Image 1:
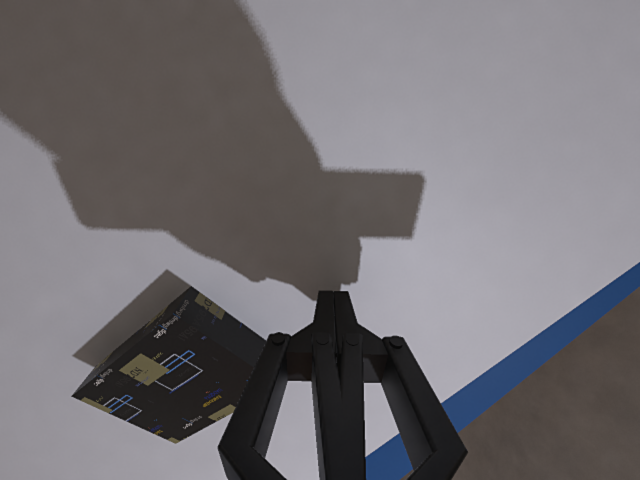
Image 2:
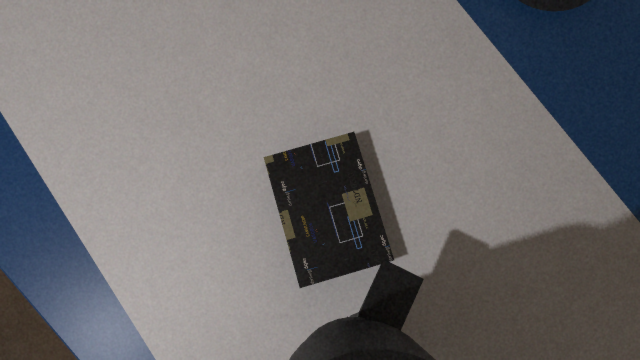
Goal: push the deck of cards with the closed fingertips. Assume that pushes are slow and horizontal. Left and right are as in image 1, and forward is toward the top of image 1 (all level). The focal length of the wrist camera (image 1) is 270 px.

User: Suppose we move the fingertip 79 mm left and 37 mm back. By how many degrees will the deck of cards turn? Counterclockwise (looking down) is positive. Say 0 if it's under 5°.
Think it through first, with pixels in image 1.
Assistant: The push goes from (332, 304) to (180, 357).
In image 1, it goes mostly left.
The center of mass is at (182, 374).
The push's line passes above the center of mass.
Pushing left, above the center of mass, turns it counterclockwise.
Answer: 11
